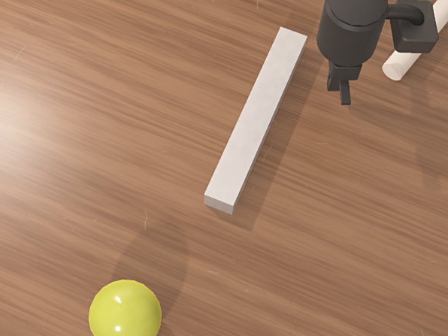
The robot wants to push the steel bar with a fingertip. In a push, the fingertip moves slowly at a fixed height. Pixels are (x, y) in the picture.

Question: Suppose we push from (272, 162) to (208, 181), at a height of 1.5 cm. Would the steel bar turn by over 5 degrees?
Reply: Yes
